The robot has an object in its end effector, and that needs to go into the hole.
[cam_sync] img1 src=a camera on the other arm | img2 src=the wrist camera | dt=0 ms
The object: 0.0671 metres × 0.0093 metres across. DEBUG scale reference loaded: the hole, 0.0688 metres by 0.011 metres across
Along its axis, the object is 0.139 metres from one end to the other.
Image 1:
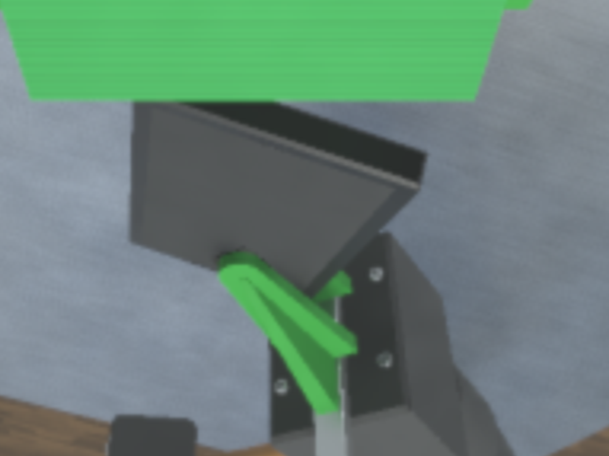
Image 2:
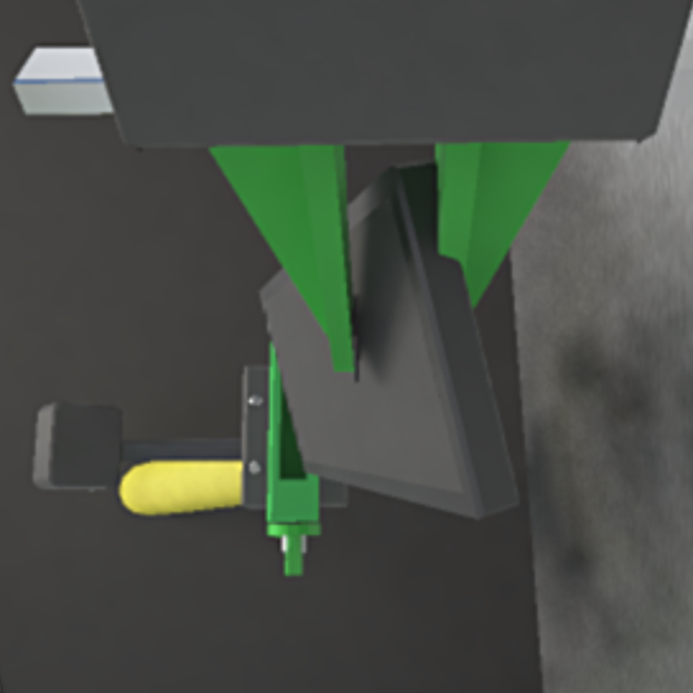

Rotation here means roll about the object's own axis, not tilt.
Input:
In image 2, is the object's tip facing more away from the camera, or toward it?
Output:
away
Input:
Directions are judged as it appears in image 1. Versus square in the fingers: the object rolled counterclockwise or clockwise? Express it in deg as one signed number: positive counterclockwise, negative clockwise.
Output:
-14.1
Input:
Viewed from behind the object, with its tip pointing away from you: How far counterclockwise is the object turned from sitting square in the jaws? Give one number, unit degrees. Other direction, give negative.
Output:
+14.1
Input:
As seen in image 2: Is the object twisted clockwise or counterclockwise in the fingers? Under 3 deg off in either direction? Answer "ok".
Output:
counterclockwise
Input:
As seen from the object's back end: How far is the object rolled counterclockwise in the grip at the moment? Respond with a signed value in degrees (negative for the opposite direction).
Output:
+14.1
